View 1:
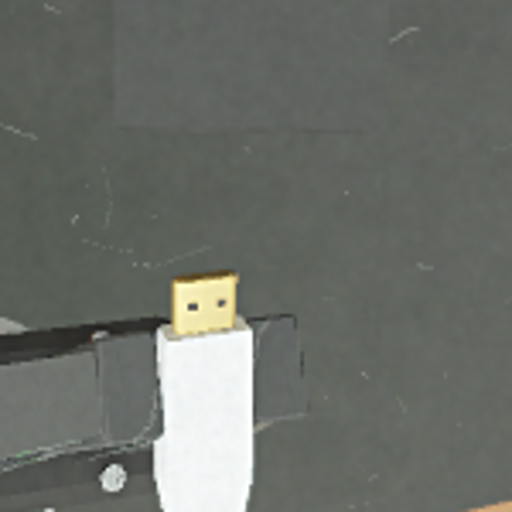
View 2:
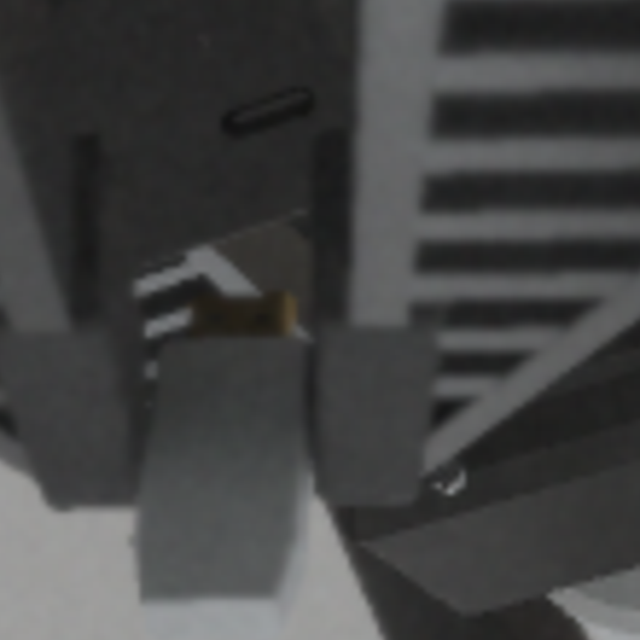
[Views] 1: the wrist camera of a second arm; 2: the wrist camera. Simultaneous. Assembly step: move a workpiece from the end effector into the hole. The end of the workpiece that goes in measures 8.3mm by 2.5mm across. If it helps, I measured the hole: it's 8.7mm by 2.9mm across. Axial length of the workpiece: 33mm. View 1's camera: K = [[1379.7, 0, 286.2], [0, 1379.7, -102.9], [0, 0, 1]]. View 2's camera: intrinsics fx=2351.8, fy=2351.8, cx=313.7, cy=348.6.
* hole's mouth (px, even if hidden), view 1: (189, 107)
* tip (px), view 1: (204, 275)
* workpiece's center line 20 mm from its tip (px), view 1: (204, 425)
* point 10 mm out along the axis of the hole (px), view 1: (189, 183)
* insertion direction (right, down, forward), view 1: [0.01, -0.99, -0.13]
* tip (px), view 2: (243, 303)
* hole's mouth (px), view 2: (268, 112)
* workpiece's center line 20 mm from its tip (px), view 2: (226, 483)
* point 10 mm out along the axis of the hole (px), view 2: (261, 183)
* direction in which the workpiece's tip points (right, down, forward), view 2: [0.04, -0.66, 0.75]
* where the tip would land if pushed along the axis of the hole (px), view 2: (260, 146)
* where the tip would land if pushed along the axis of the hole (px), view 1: (205, 114)
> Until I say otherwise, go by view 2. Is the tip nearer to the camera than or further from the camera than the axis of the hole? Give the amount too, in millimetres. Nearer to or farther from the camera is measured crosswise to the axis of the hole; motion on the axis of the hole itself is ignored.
further, 4 mm
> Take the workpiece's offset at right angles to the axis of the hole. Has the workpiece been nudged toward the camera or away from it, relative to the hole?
Away from it
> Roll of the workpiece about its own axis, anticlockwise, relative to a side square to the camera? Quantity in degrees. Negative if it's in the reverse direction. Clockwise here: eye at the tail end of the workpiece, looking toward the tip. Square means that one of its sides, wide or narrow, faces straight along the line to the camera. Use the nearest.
+10
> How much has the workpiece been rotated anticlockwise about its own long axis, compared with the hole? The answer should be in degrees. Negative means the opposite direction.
-21
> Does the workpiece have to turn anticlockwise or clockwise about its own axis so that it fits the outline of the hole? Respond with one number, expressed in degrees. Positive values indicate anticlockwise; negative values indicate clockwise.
+21
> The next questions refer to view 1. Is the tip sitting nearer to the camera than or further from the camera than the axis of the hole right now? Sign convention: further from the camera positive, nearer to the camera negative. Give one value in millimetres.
-3
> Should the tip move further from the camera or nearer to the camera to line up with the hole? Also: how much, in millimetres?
further, 3 mm
